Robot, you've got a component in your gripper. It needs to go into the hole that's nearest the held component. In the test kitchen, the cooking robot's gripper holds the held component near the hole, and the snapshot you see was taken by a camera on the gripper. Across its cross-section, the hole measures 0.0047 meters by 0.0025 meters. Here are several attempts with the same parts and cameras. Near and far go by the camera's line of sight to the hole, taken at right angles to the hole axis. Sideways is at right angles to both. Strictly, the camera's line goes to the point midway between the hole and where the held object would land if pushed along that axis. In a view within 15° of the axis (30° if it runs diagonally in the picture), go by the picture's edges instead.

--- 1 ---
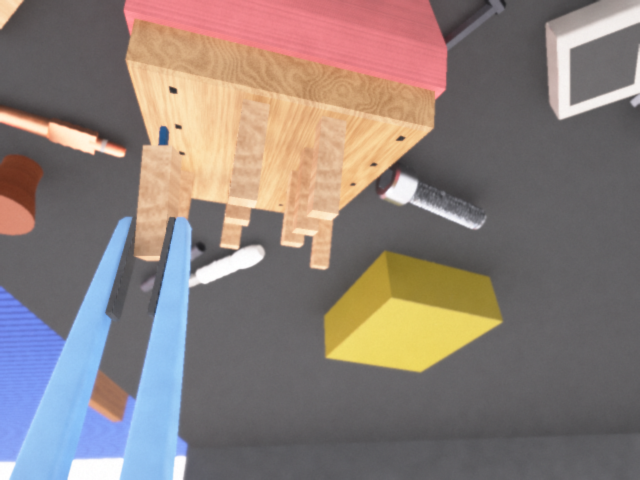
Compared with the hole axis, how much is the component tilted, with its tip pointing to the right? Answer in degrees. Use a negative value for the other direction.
-5
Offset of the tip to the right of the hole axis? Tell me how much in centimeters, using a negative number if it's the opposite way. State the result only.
0.0
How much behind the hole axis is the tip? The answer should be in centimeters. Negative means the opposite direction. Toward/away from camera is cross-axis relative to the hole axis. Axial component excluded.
-0.2
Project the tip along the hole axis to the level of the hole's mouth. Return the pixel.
(172, 87)

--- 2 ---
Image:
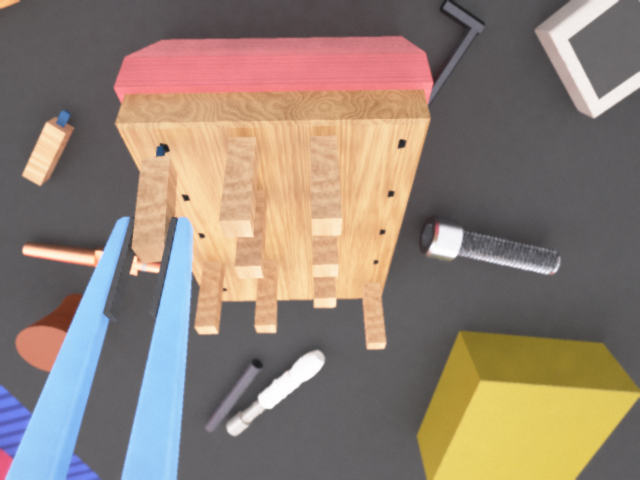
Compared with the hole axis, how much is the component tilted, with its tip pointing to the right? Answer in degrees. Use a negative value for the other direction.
-6
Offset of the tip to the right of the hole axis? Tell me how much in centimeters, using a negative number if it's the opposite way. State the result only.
-0.1
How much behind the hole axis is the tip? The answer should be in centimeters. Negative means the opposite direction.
0.1
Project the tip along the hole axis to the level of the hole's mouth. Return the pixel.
(161, 148)

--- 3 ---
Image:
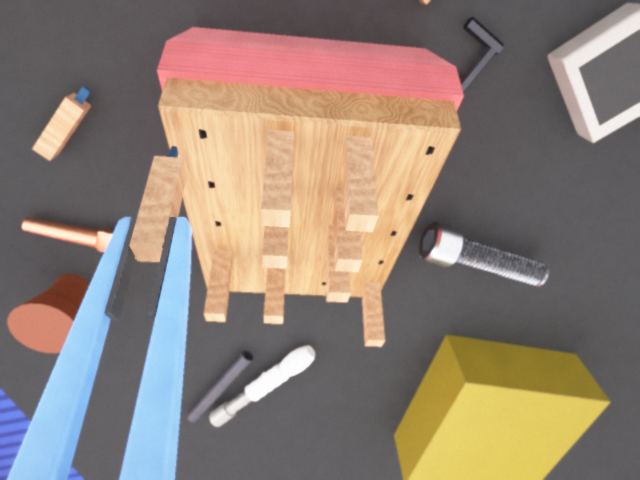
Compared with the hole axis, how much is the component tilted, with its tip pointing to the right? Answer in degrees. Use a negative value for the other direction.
0
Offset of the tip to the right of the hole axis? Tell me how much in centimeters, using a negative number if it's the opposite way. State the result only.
-0.8
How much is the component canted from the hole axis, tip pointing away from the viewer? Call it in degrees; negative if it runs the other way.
0
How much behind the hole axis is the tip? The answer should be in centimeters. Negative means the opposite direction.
0.5
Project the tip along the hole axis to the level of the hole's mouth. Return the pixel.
(178, 136)

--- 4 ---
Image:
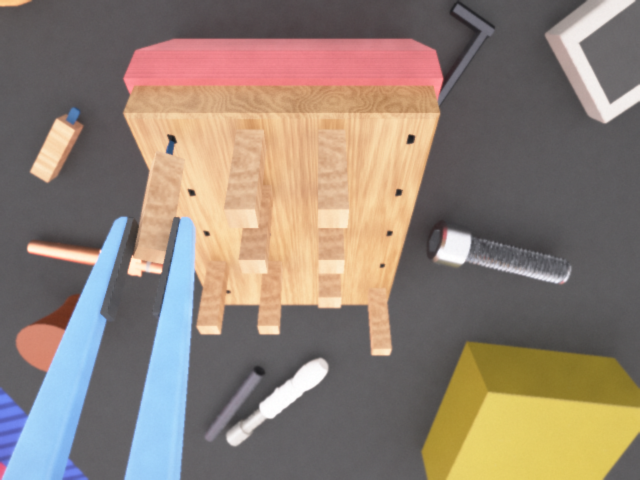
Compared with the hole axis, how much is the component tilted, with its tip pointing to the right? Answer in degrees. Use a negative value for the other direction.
-4
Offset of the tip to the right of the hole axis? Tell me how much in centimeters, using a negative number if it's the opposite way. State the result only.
0.0
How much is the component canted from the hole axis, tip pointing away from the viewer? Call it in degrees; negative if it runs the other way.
-6
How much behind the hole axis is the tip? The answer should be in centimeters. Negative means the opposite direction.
0.0
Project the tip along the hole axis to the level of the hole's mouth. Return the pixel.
(172, 139)
